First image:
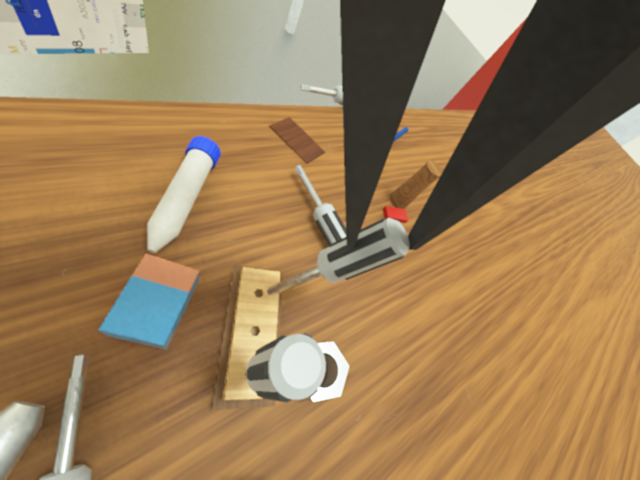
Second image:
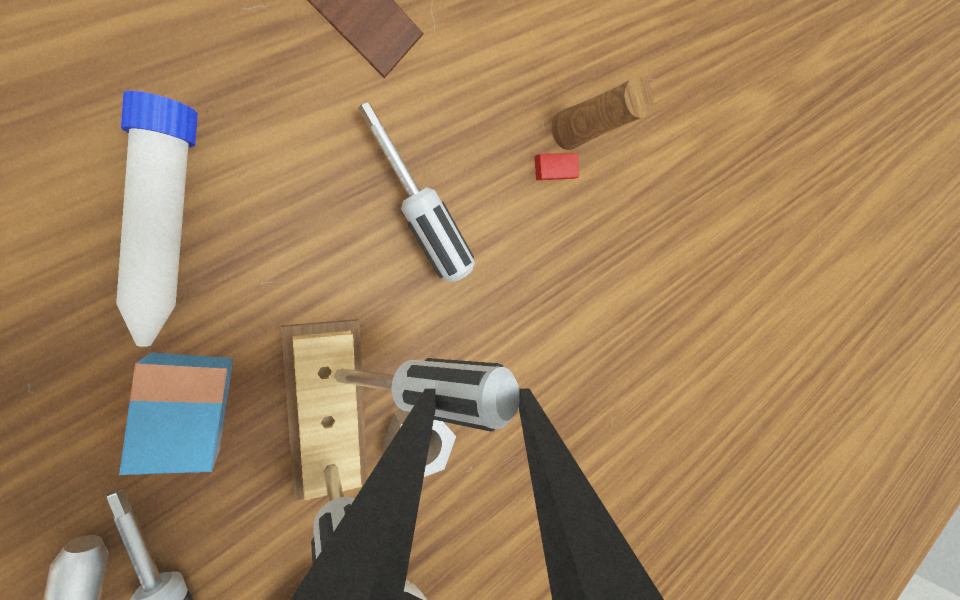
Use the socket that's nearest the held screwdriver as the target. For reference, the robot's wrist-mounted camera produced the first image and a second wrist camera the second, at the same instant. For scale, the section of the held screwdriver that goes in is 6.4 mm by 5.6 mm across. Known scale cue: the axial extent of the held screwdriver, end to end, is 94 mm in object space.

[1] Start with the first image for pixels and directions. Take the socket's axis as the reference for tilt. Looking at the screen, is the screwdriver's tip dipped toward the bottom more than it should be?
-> Yes

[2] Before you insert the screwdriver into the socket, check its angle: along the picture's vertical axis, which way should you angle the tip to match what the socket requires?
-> Up

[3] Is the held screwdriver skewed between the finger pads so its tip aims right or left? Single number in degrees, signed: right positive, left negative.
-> -51
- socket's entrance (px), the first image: [259, 293]
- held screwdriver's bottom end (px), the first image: [270, 291]
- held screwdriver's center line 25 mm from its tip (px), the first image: [297, 279]
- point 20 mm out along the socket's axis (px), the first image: [266, 283]
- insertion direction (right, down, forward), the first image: [-0.41, 0.44, 0.80]
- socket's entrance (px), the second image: [324, 372]
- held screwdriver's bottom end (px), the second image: [339, 375]
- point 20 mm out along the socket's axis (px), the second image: [328, 385]
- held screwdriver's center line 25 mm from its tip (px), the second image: [373, 379]
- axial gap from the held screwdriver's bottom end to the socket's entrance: 6 mm
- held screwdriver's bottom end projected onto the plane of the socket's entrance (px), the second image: [338, 371]
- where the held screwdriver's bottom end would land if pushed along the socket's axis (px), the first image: [267, 294]
